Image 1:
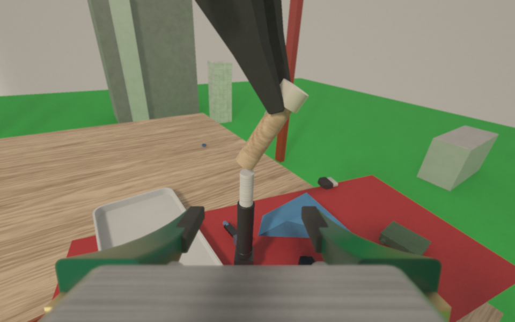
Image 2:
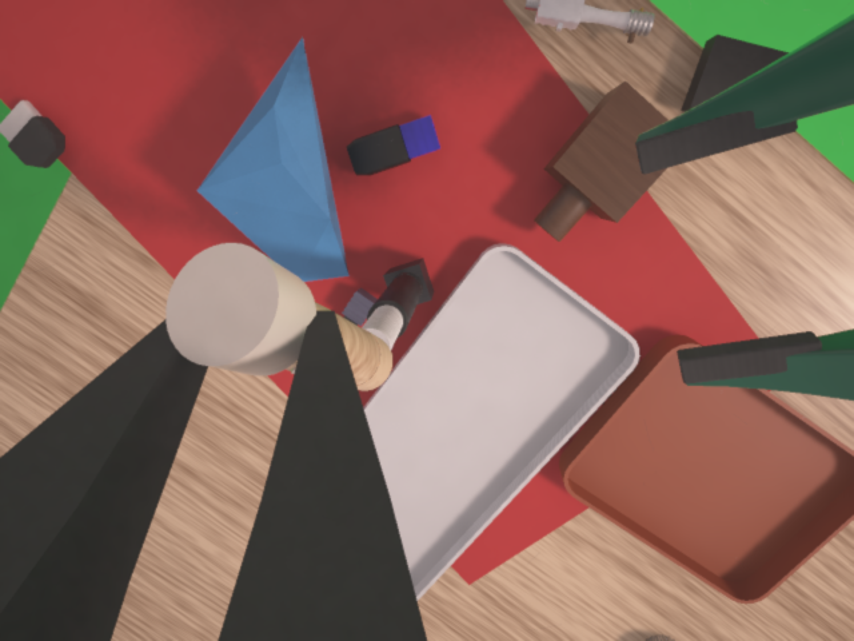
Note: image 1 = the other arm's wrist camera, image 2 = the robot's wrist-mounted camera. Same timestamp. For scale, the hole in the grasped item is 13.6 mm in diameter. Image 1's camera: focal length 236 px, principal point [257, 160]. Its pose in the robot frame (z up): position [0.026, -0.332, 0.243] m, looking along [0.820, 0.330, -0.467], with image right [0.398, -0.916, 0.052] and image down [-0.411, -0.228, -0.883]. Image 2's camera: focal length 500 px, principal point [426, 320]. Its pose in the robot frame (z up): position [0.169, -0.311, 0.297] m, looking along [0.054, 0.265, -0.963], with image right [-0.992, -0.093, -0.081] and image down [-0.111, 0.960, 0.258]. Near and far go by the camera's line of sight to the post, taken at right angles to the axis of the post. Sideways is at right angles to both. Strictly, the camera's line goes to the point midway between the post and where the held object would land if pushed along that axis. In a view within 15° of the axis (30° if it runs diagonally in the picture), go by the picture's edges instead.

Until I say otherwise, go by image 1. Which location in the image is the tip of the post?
[247, 172]

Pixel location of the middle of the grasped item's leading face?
[244, 163]

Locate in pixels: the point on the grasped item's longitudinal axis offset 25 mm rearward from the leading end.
[259, 141]

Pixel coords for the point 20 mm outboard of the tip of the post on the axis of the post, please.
[247, 152]

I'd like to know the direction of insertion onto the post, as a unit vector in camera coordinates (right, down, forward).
[-0.05, 0.88, 0.47]

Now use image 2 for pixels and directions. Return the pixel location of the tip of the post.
[371, 346]

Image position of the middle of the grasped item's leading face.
[366, 362]

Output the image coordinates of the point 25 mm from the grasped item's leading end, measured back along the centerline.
[336, 350]

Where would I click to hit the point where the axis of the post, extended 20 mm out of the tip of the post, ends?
[359, 366]

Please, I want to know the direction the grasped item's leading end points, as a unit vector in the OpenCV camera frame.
[0.23, 0.22, 0.95]

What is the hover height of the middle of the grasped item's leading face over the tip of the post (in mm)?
8.7 mm

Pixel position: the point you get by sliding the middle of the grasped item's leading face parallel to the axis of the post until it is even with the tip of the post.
[370, 354]

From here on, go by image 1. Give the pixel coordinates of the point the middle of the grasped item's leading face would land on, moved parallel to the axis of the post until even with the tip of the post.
[244, 171]

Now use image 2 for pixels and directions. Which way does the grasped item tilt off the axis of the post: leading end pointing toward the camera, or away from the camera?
Away

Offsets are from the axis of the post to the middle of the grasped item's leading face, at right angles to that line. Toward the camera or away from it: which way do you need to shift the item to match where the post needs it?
Toward

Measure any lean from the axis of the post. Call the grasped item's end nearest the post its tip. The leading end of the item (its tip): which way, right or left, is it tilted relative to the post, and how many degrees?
Right, 22°

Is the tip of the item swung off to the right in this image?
Yes.

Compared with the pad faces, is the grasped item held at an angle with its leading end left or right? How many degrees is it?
Right, 17°
